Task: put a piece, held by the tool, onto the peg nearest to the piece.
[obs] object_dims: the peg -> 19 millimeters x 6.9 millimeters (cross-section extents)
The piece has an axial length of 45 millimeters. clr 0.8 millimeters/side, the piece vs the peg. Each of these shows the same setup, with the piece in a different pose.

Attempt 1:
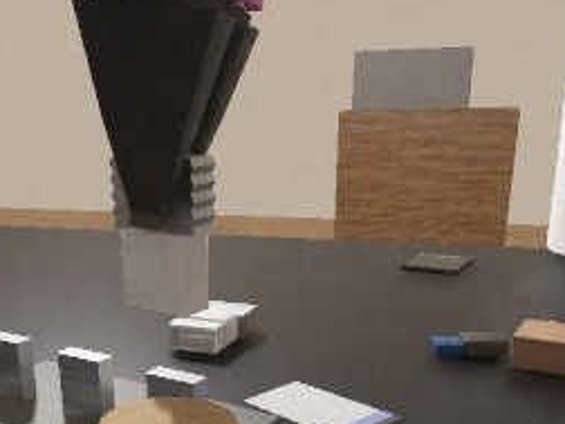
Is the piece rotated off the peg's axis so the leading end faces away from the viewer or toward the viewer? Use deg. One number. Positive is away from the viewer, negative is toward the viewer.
0
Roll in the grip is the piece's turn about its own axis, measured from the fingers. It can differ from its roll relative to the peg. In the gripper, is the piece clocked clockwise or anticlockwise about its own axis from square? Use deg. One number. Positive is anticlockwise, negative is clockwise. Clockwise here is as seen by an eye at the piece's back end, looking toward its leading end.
-25
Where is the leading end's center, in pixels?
(167, 307)
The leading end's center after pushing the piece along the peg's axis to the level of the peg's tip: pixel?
(169, 375)

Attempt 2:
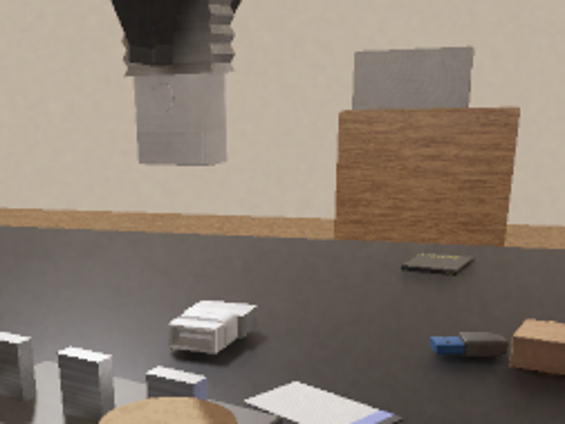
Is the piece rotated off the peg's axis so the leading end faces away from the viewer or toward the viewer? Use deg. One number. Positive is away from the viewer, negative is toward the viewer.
1
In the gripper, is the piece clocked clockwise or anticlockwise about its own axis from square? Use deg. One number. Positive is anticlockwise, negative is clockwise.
0
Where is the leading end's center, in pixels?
(182, 163)
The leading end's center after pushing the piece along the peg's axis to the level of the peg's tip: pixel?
(188, 371)

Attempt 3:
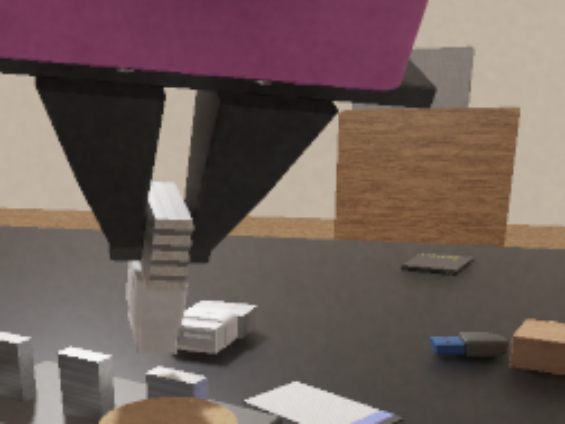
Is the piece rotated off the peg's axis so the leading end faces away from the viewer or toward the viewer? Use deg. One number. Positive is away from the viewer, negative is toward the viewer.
14
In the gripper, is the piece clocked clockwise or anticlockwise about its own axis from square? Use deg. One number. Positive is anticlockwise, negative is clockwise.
1
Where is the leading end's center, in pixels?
(151, 334)
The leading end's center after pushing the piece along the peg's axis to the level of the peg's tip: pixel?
(152, 368)

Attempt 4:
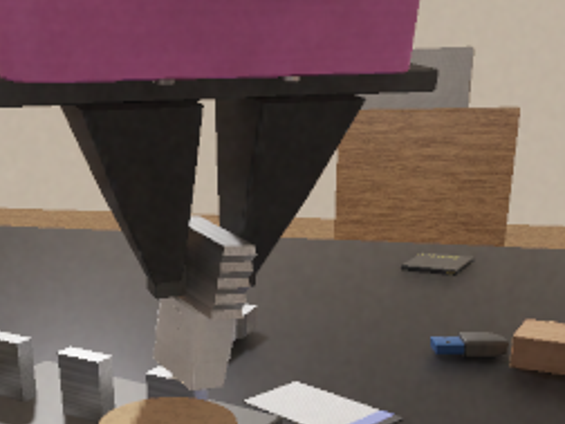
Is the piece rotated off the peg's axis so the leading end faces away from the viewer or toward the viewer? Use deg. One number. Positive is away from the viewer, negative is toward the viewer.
5
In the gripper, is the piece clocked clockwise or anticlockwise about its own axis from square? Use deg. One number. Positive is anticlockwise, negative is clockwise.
10
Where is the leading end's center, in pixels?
(187, 372)
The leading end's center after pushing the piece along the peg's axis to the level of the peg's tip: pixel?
(187, 380)

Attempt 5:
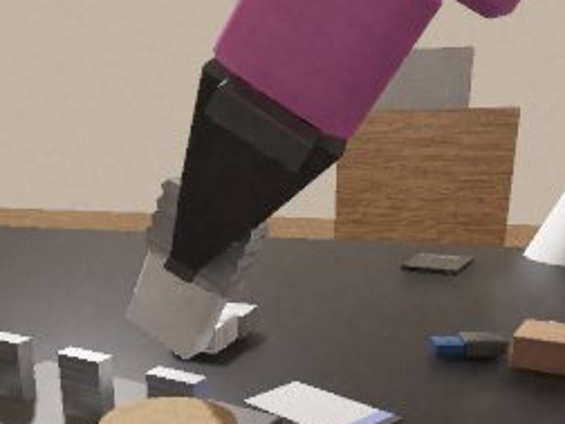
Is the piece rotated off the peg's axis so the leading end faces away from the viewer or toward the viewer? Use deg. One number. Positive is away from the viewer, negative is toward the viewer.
16
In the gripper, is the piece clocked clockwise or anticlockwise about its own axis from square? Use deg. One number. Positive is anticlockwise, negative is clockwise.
-20
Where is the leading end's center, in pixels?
(165, 332)
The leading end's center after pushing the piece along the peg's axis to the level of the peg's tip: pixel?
(167, 380)

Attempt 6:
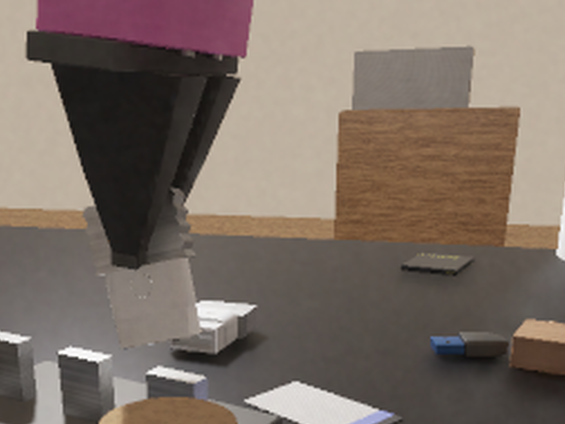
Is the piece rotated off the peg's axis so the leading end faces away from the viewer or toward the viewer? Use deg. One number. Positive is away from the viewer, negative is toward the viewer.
-14
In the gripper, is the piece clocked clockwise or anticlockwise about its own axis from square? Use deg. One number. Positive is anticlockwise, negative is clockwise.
1
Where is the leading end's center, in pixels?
(161, 341)
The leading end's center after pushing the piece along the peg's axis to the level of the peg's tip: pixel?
(162, 372)
